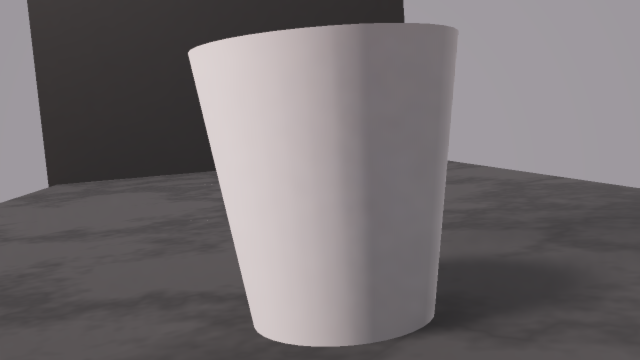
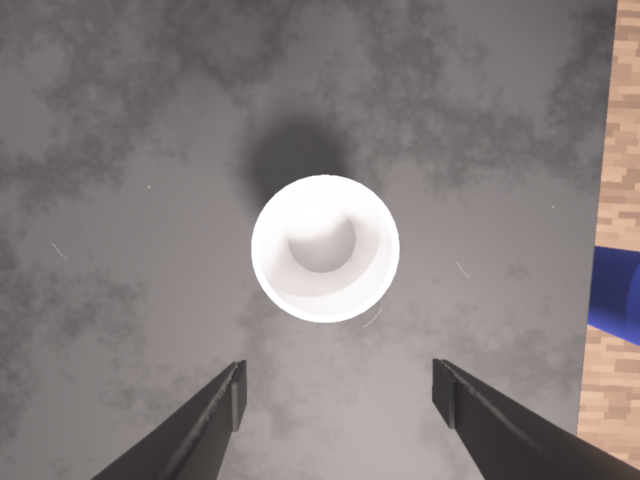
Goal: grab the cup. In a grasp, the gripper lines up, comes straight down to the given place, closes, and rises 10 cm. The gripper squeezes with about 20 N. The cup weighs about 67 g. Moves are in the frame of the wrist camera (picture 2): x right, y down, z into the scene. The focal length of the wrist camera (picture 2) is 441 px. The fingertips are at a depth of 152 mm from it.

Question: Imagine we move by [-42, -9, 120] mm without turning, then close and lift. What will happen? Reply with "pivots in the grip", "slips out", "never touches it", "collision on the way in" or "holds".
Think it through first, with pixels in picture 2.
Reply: Open fingertips: [210, 303] and [314, 303]
Their height above the table: 61 mm
Way in: a finger hits the cup at [315, 319].
Answer: collision on the way in

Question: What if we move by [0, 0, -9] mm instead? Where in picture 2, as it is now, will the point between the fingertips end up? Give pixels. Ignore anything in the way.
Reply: [341, 389]

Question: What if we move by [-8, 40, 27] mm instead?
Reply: [318, 457]
